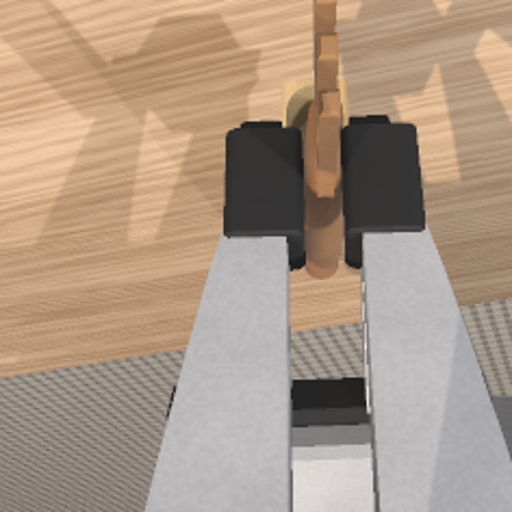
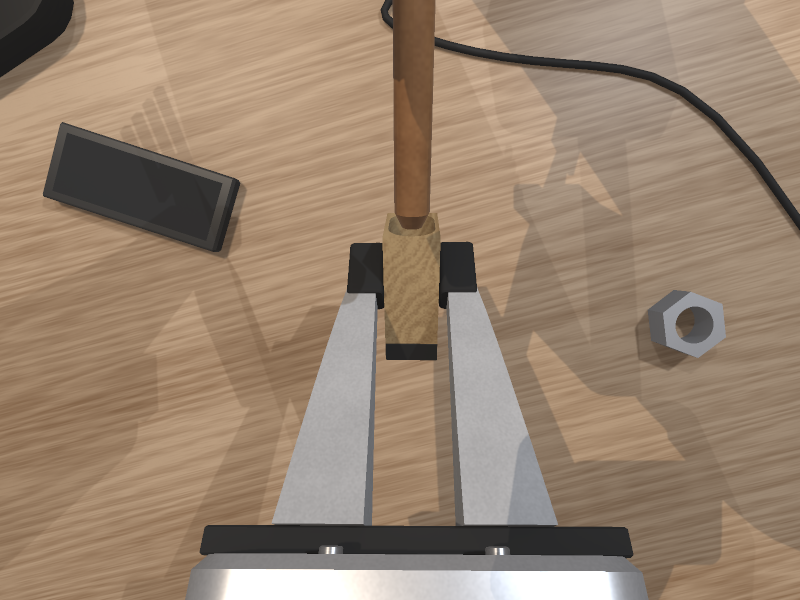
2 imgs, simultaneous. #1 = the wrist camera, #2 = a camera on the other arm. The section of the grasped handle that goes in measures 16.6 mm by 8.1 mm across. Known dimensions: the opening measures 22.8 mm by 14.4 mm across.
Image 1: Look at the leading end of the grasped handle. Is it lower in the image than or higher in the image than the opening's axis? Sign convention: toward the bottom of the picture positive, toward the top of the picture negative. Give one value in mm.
31.6
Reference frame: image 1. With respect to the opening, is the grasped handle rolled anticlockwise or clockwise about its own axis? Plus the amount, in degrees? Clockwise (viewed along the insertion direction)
0.0 deg
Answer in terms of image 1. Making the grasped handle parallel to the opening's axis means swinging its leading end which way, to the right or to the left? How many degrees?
Right, 0.5 deg
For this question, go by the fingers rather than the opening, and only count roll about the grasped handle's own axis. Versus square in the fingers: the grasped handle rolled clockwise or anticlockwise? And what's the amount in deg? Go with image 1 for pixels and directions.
0.0 deg
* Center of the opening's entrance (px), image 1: (315, 128)
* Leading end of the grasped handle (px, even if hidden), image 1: (320, 246)
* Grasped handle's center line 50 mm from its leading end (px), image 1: (321, 209)
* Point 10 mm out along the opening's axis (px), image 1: (314, 117)
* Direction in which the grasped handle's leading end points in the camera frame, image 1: [0.02, 0.15, 0.99]
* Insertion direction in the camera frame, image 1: [0.03, 0.16, 0.99]
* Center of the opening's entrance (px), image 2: (411, 224)
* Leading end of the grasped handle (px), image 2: (412, 223)
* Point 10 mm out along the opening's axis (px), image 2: (411, 192)
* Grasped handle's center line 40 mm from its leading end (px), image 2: (413, 31)
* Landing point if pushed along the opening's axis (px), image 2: (411, 262)
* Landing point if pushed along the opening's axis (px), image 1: (320, 252)
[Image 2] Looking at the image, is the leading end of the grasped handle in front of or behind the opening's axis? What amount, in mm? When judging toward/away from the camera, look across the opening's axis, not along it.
In front, 31.6 mm
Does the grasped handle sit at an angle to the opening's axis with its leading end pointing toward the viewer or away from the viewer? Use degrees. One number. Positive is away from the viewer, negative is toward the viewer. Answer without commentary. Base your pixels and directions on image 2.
0.2
